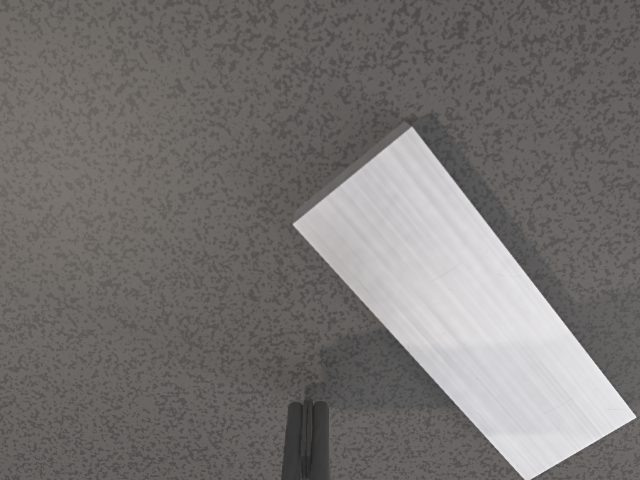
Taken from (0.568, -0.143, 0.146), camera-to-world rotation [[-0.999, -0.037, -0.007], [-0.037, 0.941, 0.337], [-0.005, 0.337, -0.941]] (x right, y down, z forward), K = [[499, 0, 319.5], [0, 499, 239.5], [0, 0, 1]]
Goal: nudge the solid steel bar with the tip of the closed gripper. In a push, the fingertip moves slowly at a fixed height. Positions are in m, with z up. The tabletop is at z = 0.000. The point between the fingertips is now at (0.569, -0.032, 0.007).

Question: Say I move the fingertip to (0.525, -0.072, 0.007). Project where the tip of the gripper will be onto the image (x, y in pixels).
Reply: (453, 309)

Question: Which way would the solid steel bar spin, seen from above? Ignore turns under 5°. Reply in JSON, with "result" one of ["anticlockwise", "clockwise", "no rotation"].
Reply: {"result": "clockwise"}

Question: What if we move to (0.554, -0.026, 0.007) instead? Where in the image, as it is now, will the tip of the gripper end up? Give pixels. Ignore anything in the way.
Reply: (351, 428)

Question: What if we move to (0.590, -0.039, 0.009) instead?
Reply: (244, 393)
